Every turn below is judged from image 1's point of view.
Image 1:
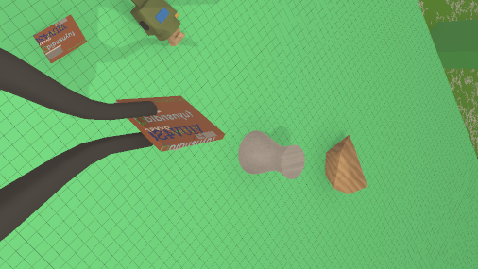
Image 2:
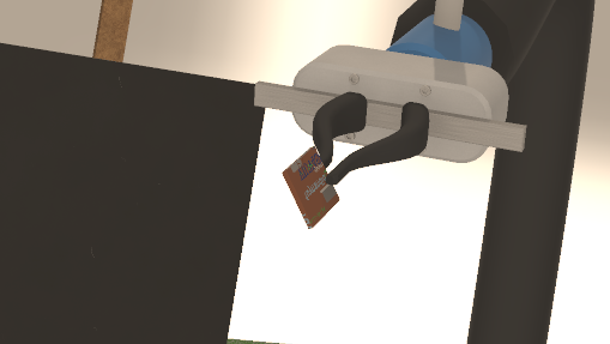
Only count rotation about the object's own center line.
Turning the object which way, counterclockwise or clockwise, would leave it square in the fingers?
Counterclockwise

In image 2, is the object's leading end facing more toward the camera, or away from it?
Toward
